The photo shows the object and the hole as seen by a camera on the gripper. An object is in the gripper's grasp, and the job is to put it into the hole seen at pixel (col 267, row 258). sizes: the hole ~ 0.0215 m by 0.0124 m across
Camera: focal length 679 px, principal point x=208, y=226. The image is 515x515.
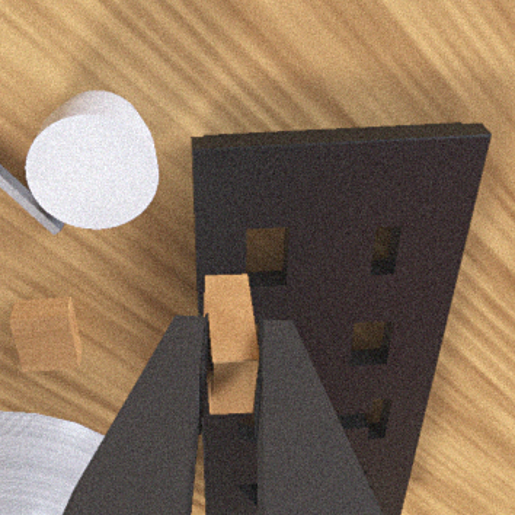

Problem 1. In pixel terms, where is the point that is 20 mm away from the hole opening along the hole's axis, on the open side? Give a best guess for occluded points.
x=277, y=302
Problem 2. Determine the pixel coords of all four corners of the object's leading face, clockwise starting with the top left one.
x=205, y=274, x=247, y=273, x=242, y=327, x=203, y=328
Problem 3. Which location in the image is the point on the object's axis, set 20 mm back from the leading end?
x=232, y=374
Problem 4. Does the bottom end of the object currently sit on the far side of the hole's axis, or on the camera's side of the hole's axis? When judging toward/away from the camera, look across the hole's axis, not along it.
Camera's side
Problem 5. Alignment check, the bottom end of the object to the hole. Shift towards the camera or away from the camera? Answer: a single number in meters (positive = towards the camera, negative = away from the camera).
-0.021
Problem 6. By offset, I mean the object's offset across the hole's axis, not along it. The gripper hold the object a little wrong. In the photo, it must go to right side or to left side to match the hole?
Right side
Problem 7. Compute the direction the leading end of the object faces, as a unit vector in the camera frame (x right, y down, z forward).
[-0.06, -0.67, 0.74]
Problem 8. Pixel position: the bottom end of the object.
x=224, y=302
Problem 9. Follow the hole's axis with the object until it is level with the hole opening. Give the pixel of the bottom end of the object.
x=211, y=207
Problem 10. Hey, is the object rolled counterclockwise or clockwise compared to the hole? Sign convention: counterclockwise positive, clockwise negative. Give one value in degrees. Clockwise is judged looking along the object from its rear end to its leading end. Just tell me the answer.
-2.1
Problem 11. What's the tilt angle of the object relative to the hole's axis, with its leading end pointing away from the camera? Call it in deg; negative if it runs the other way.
-7.6
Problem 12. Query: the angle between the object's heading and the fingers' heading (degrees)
12.3°
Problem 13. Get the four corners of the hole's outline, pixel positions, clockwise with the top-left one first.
x=246, y=229, x=289, y=227, x=286, y=285, x=245, y=287
